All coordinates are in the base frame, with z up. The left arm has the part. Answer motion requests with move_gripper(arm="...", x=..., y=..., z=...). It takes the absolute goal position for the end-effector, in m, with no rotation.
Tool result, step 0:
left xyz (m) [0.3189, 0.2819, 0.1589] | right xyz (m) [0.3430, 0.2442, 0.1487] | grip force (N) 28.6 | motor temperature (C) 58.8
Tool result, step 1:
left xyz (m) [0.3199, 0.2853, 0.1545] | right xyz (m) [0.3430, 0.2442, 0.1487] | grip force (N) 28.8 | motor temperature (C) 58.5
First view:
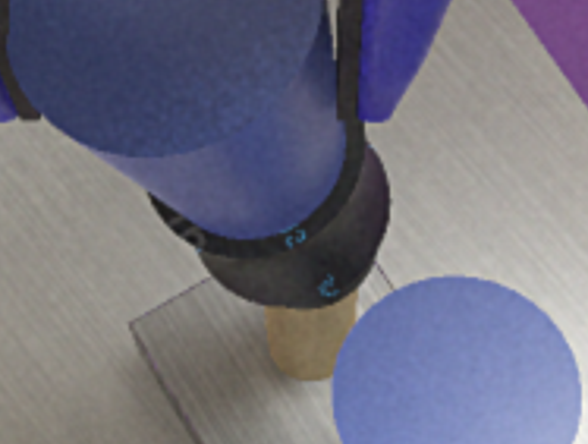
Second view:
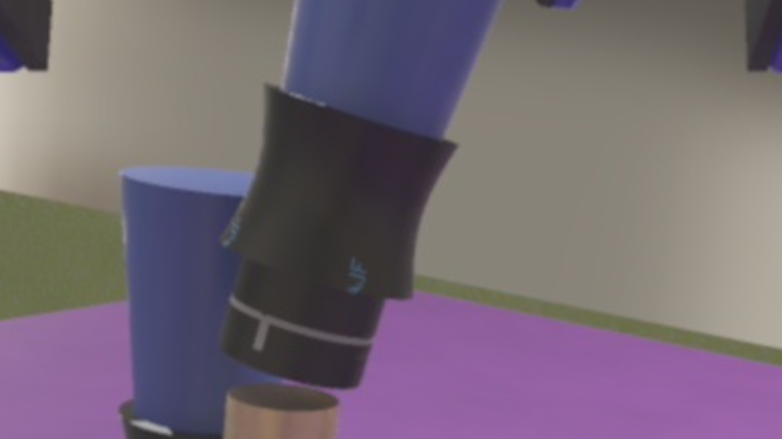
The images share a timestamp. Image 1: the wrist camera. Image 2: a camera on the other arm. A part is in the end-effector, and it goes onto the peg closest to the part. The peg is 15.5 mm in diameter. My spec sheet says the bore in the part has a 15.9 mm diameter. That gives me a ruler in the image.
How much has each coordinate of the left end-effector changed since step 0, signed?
[0.0010, 0.0034, -0.0044]
